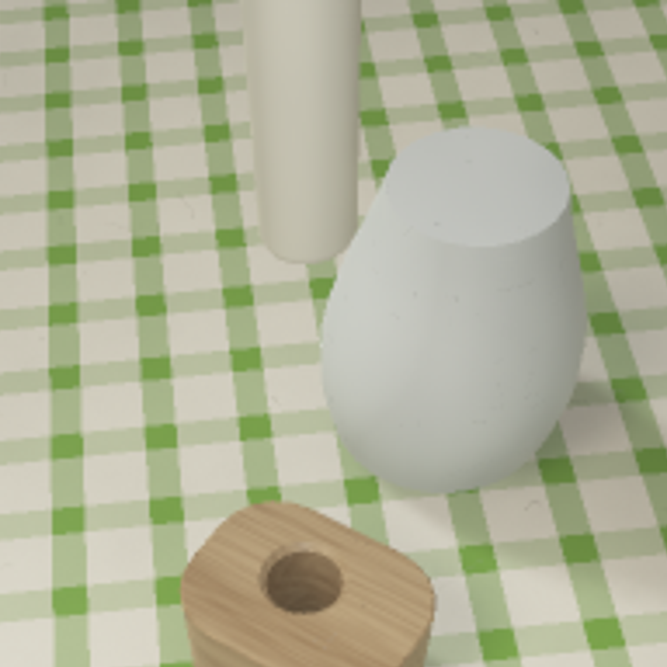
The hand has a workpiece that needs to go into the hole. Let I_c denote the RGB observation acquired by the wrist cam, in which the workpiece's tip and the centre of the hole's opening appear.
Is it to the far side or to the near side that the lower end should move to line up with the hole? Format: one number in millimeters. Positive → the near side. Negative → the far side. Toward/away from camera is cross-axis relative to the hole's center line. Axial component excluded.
-1
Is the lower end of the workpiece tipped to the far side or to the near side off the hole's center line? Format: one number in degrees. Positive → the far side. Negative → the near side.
-2
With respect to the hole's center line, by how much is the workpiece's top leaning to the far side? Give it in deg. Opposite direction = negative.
+2
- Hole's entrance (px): (304, 577)
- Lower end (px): (308, 235)
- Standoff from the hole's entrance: 59 mm
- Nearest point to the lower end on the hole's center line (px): (306, 230)
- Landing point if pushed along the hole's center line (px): (305, 582)
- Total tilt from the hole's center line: 3°
